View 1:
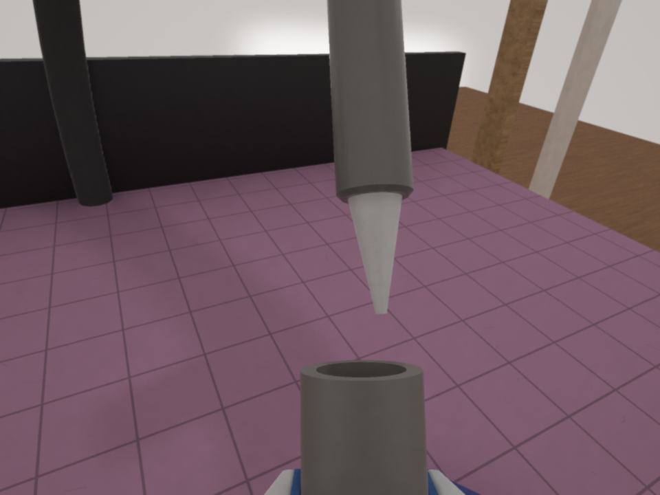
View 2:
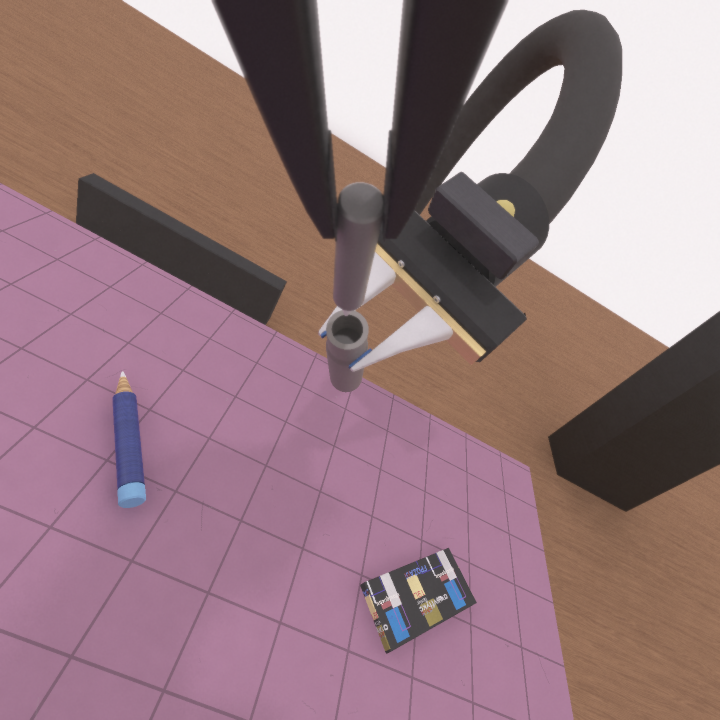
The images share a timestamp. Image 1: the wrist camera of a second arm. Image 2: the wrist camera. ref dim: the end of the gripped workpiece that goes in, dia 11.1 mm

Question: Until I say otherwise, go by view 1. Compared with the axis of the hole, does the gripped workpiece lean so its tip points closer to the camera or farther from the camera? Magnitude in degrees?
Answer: Farther, 2°
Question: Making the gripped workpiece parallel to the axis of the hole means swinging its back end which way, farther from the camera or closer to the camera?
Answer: Farther
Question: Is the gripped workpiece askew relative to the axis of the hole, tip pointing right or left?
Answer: Right
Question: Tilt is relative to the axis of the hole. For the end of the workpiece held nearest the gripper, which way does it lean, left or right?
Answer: left
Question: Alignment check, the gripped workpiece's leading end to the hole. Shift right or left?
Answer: Left
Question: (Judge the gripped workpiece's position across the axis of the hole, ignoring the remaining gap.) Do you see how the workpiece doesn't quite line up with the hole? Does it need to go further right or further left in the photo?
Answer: It needs to go further left.
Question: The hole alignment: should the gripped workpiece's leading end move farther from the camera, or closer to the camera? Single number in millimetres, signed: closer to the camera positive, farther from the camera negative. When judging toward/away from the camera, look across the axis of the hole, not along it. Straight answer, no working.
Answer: -2.2
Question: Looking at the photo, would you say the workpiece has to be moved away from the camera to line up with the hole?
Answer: Yes
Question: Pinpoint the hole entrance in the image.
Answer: (361, 368)
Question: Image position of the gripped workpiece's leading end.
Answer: (381, 313)
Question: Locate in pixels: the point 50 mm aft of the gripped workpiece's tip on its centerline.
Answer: (367, 73)
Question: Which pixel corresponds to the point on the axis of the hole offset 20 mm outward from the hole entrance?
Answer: (358, 270)
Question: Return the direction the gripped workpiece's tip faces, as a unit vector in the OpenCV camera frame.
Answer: [0.05, 0.99, -0.09]
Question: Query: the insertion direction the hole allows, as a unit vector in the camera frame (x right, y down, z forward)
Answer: [0.02, 0.99, -0.12]
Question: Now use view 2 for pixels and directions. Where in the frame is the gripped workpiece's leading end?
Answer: (346, 314)
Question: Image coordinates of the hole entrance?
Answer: (347, 329)
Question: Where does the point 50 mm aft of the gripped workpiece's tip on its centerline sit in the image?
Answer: (352, 271)
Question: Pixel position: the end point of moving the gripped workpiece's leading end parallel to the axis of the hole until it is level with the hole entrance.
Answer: (346, 321)
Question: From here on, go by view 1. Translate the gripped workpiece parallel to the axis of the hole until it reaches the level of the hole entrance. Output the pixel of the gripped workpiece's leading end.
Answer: (382, 370)
